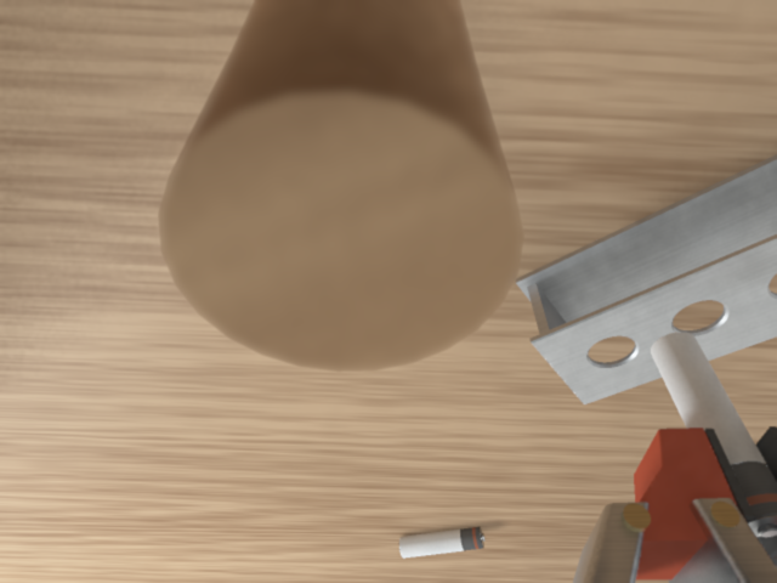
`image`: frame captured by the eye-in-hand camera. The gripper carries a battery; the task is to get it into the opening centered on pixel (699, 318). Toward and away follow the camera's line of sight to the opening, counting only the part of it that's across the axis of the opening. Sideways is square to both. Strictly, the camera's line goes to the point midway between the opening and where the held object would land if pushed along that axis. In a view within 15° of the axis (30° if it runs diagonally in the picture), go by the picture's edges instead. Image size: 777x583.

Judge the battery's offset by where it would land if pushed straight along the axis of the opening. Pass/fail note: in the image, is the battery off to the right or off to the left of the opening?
Off to the left
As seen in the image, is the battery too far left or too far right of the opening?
Too far left
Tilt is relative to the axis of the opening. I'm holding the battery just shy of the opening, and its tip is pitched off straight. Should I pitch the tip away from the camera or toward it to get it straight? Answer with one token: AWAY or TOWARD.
AWAY
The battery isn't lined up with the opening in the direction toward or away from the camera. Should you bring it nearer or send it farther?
Farther
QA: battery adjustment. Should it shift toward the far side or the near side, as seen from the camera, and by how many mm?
Far side, 10.4 mm
